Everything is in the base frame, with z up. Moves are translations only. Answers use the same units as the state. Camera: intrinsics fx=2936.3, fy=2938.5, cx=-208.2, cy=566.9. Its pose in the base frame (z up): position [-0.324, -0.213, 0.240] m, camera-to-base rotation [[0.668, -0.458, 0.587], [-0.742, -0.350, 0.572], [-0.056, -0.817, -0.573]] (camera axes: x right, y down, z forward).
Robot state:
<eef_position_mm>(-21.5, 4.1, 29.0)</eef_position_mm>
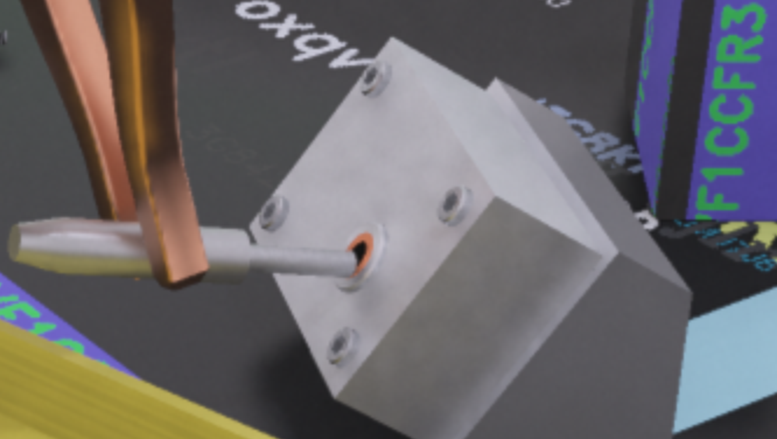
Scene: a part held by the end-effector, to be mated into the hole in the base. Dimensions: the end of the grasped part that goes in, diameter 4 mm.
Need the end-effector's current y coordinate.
4.1 mm
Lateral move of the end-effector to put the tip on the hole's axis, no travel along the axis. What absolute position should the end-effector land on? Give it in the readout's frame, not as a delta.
(-19.9, 5.1, 29.8)
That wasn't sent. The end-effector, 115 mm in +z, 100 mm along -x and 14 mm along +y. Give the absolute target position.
(-121.5, 18.1, 144.0)
